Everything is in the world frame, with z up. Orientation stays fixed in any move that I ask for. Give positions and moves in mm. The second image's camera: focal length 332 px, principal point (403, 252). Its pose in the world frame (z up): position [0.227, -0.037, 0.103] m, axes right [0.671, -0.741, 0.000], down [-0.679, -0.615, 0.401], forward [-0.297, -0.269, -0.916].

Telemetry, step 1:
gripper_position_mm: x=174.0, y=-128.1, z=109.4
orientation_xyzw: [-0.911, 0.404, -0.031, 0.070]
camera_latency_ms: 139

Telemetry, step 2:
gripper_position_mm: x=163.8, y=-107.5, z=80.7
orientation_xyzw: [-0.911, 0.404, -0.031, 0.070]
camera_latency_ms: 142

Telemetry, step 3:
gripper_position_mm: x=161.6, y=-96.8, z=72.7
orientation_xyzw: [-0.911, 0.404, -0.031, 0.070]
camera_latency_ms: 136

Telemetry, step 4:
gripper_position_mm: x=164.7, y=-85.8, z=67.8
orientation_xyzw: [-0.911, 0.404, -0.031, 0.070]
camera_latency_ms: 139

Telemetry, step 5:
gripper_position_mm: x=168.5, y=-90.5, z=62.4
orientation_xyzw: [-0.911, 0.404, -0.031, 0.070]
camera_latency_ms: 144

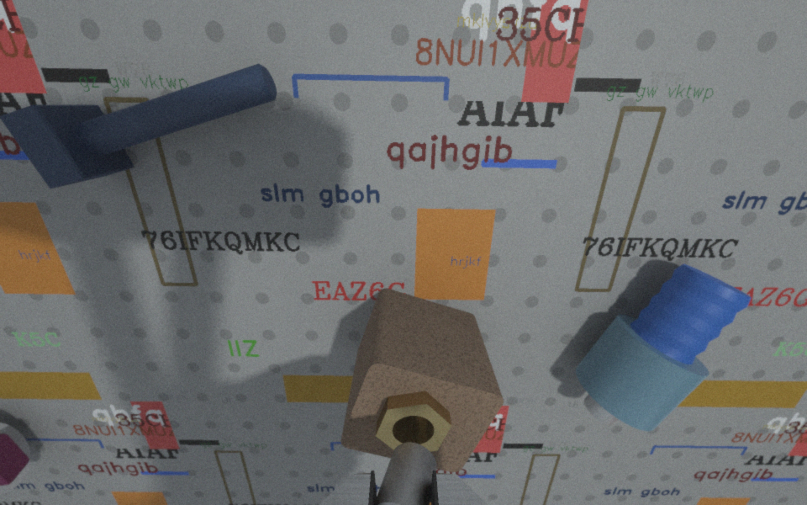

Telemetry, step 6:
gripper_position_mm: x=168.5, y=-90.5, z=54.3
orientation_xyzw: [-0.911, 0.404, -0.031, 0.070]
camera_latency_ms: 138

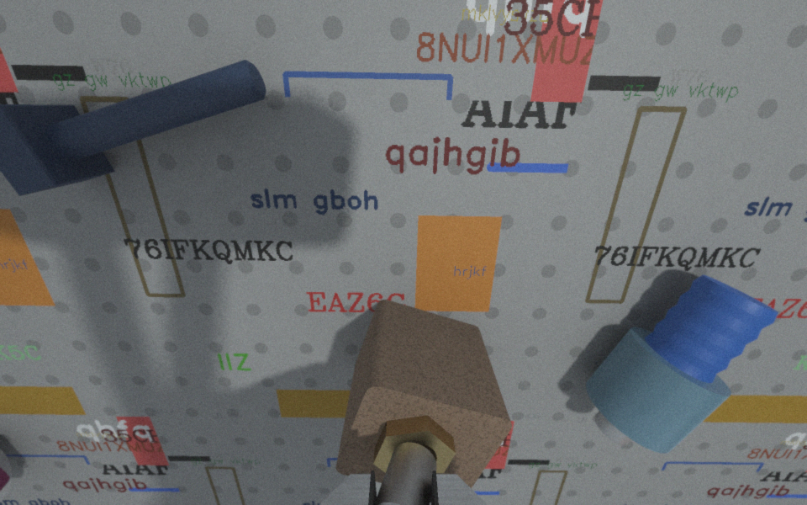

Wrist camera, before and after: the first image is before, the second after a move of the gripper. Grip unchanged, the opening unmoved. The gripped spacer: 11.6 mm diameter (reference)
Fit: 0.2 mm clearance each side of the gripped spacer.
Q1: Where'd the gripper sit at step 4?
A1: x=164.7, y=-85.8, z=67.8
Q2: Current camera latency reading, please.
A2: 138 ms
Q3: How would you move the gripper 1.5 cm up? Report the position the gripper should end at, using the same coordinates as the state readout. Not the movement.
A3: x=168.5, y=-90.5, z=69.3
